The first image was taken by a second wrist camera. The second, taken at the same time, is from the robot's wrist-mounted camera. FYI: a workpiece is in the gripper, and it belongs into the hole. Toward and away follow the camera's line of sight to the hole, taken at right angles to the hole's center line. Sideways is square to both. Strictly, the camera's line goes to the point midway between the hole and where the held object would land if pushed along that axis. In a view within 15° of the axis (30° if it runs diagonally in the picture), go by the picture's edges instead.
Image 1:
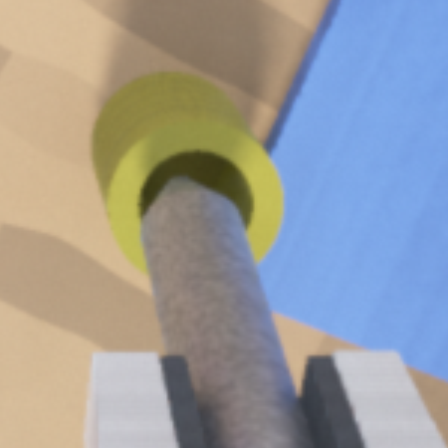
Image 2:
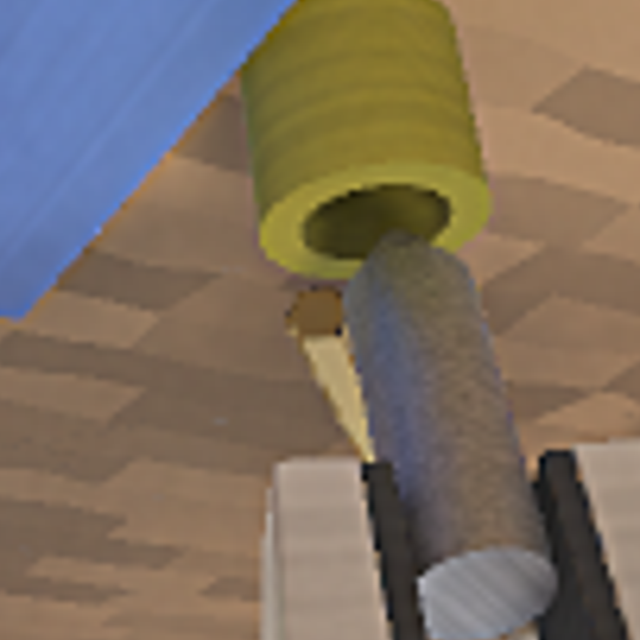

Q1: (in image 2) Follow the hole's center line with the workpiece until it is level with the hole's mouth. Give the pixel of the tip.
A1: (394, 236)
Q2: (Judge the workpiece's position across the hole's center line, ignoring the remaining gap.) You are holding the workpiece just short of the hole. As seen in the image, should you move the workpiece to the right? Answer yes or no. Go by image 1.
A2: Yes
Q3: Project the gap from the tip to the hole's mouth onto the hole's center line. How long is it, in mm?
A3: 0.7 mm
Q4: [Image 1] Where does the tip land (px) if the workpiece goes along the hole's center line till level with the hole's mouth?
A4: (178, 184)
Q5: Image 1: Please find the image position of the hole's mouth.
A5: (195, 205)
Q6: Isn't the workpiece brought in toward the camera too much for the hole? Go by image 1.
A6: Yes
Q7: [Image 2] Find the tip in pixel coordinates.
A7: (396, 242)
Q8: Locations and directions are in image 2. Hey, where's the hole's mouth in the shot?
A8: (376, 223)
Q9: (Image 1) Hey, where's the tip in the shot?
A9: (179, 187)
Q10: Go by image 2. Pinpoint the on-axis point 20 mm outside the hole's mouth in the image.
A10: (408, 433)
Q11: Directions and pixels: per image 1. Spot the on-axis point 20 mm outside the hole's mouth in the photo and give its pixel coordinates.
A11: (233, 285)
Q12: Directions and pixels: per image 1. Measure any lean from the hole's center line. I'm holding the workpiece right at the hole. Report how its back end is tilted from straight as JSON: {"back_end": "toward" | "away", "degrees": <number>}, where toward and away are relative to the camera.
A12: {"back_end": "away", "degrees": 19}
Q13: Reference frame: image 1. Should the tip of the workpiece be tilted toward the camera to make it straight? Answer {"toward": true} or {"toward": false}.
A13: {"toward": false}
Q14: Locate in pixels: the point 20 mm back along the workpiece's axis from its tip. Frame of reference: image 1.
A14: (216, 323)
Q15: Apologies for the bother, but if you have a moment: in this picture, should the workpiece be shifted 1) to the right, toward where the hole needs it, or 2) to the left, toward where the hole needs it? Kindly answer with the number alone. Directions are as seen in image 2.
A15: 2
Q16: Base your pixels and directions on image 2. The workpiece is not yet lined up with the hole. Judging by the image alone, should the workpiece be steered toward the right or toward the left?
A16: Toward the left
